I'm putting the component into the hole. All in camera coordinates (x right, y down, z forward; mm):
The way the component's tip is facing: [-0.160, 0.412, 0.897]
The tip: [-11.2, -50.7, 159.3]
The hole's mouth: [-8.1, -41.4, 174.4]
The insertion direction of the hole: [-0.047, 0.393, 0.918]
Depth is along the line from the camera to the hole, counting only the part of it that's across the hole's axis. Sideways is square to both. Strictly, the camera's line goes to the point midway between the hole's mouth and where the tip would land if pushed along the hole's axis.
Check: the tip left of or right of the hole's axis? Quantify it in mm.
left, 3.9 mm
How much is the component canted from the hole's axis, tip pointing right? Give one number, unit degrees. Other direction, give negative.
-7
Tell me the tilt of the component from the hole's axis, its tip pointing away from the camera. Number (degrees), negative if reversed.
-1
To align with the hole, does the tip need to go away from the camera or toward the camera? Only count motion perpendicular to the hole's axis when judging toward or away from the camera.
toward
